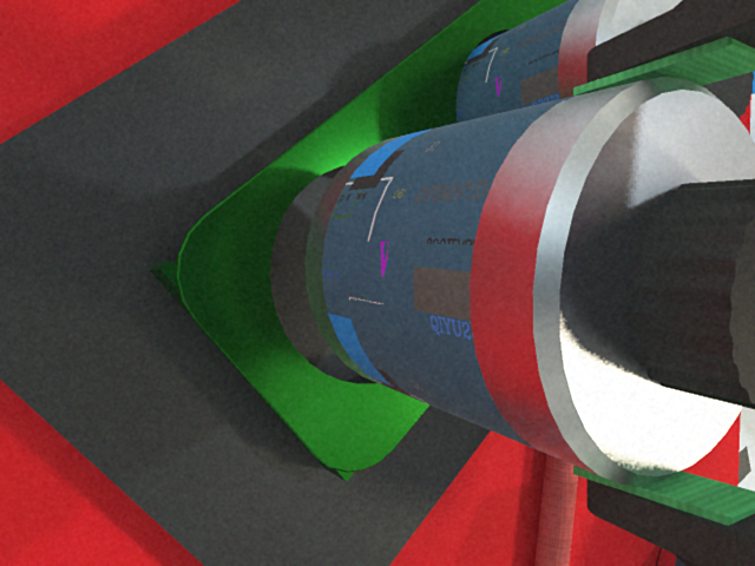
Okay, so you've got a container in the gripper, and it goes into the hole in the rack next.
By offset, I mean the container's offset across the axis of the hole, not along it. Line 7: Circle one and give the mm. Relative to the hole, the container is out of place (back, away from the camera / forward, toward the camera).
Forward, toward the camera, 4.7 mm
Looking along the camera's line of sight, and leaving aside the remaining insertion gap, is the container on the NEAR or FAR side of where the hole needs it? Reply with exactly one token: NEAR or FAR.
NEAR
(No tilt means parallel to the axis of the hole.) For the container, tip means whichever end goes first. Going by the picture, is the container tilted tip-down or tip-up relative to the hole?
tip-up
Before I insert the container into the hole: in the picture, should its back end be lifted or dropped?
Lifted
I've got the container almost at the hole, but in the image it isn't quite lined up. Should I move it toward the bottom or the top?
bottom
